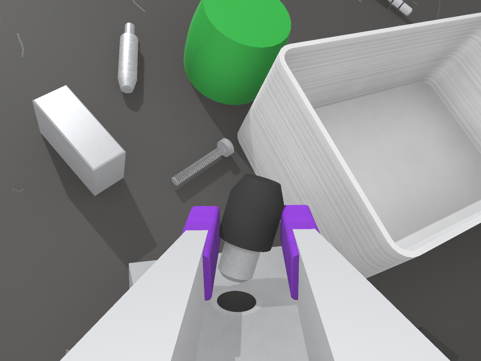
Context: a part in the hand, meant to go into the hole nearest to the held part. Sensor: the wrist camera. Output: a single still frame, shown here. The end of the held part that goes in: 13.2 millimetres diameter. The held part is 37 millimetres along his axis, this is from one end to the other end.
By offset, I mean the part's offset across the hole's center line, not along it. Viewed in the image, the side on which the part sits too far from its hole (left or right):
Left
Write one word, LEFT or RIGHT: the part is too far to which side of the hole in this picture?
LEFT
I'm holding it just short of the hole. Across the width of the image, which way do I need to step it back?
To the right.
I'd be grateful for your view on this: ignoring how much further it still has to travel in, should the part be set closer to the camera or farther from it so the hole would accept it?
closer
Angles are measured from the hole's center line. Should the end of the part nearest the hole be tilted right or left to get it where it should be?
right
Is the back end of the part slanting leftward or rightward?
It slants rightward.
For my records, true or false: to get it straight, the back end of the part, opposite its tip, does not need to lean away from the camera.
True
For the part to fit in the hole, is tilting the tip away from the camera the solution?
Yes
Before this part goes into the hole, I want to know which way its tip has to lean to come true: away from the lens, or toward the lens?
Away from the lens
